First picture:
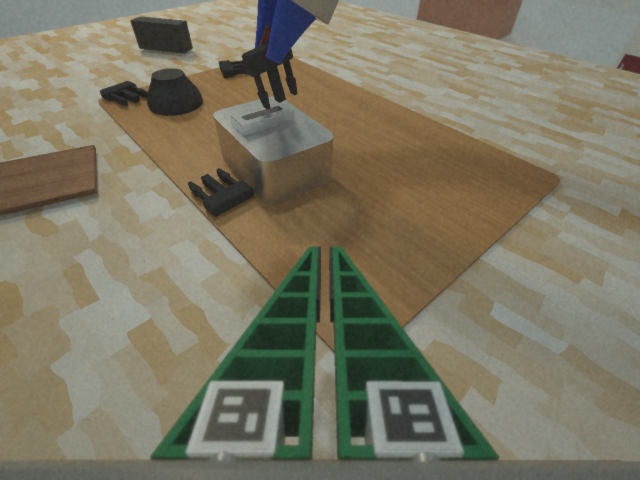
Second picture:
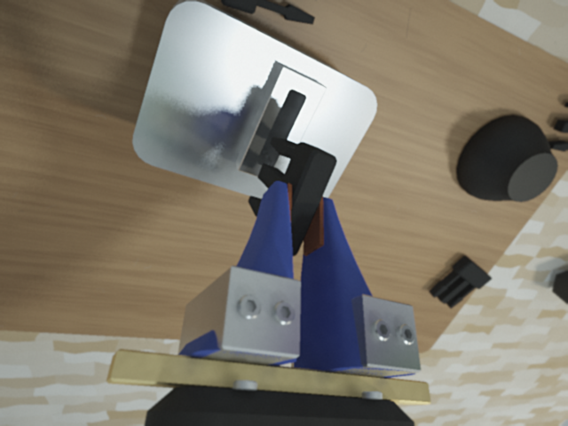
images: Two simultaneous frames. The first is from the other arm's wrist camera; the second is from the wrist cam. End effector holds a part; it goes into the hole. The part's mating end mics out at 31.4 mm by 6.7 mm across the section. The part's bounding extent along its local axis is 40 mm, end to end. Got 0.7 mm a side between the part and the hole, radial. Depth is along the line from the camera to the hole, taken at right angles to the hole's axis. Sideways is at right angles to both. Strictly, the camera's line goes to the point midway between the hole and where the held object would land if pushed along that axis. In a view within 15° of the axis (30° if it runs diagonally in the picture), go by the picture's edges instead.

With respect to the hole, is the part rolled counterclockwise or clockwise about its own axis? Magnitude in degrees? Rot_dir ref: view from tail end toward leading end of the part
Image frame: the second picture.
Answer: 0°
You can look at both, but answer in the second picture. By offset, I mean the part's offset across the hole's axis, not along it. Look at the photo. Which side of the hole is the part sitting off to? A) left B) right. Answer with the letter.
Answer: A
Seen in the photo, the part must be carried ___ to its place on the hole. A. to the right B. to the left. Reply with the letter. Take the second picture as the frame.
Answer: A
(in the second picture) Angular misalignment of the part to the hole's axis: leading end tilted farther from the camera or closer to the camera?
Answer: Farther
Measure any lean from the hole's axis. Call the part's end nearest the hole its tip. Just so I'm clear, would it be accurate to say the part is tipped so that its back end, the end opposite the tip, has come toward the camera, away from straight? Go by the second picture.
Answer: Yes
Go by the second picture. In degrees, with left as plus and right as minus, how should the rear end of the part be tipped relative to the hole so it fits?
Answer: +10°
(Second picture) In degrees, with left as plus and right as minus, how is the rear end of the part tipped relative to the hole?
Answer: -10°
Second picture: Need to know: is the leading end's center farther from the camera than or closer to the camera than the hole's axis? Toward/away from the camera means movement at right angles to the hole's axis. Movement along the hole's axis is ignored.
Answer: Farther
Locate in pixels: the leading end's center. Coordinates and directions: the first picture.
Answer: (280, 100)
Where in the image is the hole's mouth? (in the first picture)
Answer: (262, 112)
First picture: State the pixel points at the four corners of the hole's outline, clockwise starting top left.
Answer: (240, 116), (278, 105), (283, 109), (245, 120)
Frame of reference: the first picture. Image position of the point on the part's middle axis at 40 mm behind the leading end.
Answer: (265, 46)
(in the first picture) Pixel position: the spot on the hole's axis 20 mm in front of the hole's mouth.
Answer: (259, 86)
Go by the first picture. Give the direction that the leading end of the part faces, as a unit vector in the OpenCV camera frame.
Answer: [0.17, 0.63, 0.76]
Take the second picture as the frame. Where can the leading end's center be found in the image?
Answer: (267, 172)
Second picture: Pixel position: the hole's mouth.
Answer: (281, 130)
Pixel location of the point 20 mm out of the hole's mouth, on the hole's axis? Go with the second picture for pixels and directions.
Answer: (292, 149)
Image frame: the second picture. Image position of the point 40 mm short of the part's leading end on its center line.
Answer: (305, 206)
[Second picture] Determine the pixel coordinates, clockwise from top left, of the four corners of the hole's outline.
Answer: (290, 87), (308, 95), (273, 169), (255, 163)
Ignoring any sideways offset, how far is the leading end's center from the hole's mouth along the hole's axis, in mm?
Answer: 6 mm
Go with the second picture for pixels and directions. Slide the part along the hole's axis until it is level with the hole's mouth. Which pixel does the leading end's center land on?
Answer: (264, 166)
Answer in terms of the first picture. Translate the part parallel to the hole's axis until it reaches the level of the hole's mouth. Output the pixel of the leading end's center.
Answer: (281, 107)
